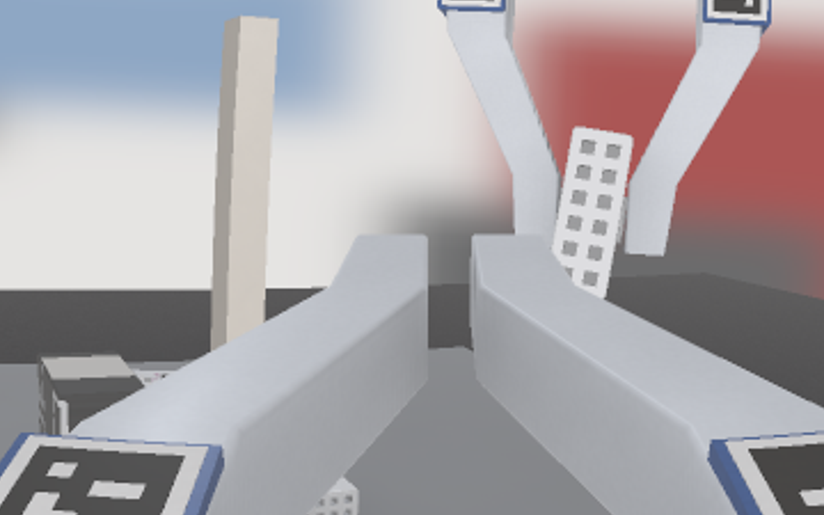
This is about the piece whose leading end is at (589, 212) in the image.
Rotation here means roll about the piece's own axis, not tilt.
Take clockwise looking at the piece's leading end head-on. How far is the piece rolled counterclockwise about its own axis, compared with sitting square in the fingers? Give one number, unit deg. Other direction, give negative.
-6
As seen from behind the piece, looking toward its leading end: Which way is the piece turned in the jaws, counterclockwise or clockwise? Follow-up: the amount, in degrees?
counterclockwise, 6 degrees
